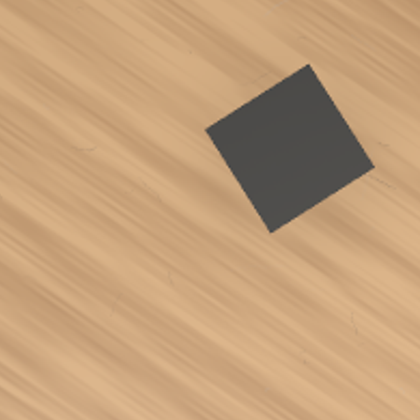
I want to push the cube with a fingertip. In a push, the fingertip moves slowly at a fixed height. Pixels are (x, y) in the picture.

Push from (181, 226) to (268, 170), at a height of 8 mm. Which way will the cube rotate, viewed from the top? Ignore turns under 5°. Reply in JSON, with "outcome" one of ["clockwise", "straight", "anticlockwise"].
{"outcome": "straight"}
